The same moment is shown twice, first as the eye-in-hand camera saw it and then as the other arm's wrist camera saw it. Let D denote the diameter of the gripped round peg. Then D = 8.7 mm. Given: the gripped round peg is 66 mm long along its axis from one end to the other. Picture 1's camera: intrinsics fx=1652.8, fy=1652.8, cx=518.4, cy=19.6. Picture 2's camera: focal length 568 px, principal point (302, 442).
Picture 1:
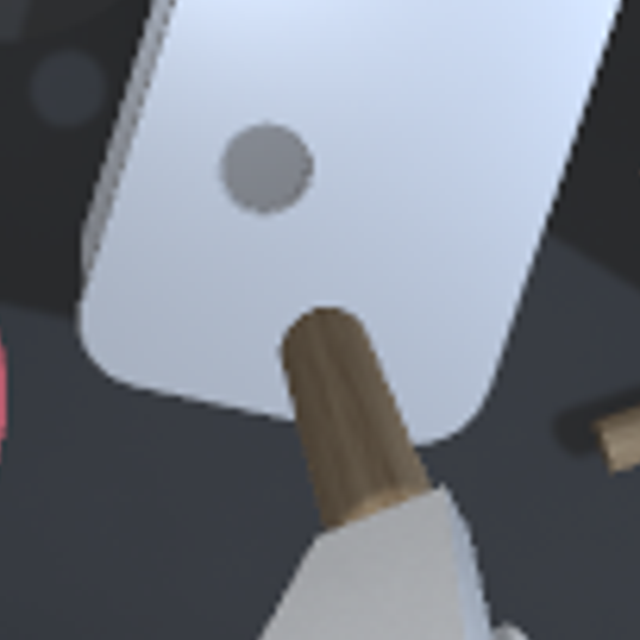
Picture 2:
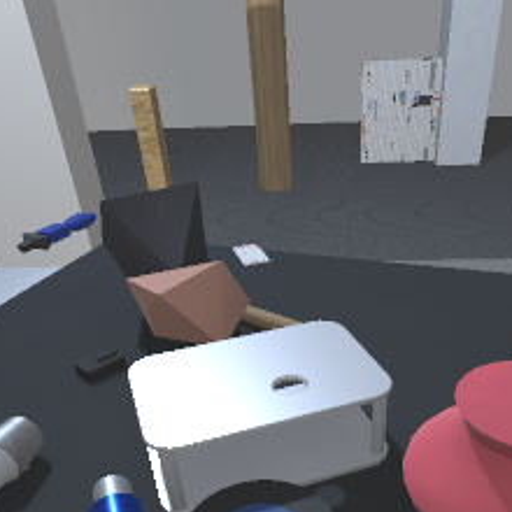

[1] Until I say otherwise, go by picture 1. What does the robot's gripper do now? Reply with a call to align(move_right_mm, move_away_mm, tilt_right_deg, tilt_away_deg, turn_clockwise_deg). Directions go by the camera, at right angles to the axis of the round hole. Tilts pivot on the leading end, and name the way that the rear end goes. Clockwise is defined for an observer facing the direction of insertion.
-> align(0.0, 0.0, 0, 0, 0)
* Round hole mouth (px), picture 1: (265, 169)
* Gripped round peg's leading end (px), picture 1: (325, 350)
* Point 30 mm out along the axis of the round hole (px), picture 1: (288, 240)
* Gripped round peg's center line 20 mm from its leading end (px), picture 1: (354, 438)
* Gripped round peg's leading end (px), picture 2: (276, 186)
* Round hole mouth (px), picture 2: (290, 384)
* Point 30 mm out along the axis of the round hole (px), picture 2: (284, 302)
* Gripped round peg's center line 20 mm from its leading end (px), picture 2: (271, 100)
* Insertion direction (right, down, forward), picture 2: [0.04, 0.77, 0.63]
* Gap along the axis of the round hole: 64 mm
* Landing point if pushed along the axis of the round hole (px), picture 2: (290, 384)
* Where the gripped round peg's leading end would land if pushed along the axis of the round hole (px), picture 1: (265, 169)
